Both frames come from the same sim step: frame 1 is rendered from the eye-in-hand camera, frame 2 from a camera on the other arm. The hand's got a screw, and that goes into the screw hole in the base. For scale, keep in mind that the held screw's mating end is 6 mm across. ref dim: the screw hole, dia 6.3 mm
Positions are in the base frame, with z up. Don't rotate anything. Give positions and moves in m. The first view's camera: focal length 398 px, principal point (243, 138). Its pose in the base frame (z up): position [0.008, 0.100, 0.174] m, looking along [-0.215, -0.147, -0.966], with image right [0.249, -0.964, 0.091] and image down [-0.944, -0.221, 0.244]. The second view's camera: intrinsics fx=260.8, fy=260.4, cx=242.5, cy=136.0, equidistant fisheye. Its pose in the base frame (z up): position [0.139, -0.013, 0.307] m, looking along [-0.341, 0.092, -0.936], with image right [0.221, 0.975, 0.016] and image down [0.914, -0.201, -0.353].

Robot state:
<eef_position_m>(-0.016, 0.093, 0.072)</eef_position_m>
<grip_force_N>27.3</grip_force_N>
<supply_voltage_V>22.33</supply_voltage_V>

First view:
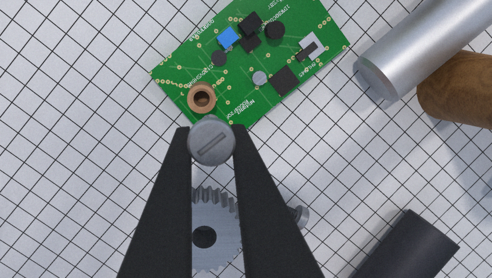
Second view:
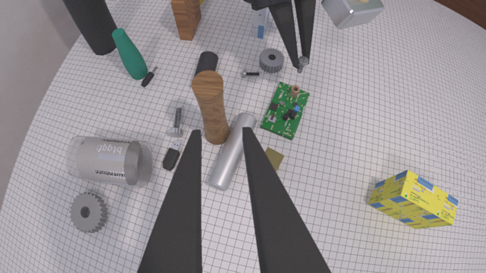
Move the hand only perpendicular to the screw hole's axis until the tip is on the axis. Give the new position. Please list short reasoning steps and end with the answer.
Now at (-0.016, 0.093, 0.072)
Move by (0.001, 0.003, 0.000)
x: -0.016 + 0.001 = -0.015
y: 0.093 + 0.003 = 0.096
z: 0.072 + 0.000 = 0.072
Final answer: (-0.015, 0.096, 0.072)
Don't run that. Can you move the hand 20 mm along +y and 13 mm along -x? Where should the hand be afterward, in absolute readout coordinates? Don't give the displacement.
(-0.029, 0.113, 0.072)
